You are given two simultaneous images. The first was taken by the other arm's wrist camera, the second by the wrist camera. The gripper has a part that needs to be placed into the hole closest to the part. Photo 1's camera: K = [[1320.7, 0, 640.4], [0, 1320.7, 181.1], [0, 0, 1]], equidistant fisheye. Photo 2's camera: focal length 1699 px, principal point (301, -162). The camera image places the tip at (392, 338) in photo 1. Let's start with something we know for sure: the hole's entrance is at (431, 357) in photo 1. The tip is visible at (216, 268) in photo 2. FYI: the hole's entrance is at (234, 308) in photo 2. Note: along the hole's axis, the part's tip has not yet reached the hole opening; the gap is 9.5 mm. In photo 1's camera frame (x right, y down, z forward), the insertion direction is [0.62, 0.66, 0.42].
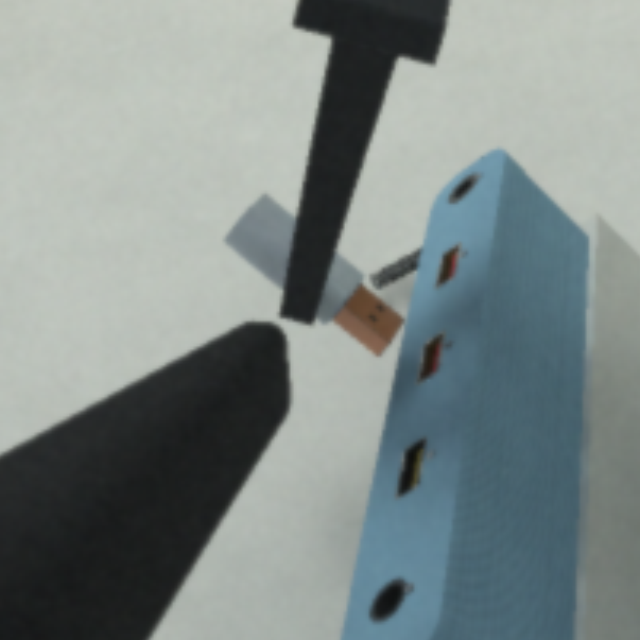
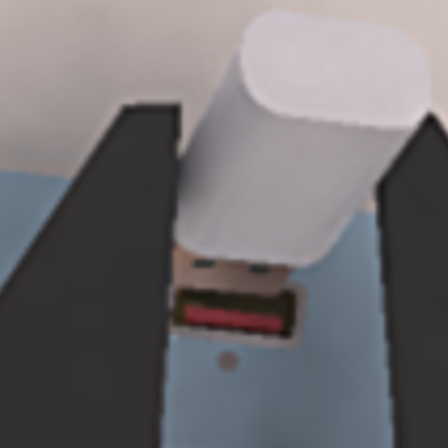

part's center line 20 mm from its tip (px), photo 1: (315, 275)
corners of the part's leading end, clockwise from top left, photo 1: (406, 319), (390, 343), (378, 358), (393, 333)
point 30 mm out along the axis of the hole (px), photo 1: (327, 263)
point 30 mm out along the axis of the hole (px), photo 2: (235, 234)
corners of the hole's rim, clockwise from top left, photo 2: (176, 277), (298, 291), (293, 339), (169, 325)
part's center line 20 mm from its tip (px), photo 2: (273, 175)
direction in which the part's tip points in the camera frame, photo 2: [-0.28, 0.60, 0.75]
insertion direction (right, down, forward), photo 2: [-0.04, 0.46, 0.89]
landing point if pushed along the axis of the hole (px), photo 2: (217, 290)
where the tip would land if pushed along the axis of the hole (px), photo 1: (424, 367)
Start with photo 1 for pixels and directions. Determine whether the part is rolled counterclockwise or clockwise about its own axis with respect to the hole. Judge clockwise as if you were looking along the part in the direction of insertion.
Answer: counterclockwise
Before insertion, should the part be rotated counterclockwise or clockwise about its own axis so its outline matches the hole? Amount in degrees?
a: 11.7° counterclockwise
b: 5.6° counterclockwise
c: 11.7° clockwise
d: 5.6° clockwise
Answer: d
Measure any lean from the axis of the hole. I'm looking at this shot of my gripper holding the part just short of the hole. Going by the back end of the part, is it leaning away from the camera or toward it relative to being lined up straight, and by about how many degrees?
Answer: Away from the camera, 18.0°
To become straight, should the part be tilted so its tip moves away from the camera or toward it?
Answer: It should be tilted so its tip moves away from the camera.
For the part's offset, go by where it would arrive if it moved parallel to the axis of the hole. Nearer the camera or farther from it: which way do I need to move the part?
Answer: Farther from it.
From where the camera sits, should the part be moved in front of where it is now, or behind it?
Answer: behind
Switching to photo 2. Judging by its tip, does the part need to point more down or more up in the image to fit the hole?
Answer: up
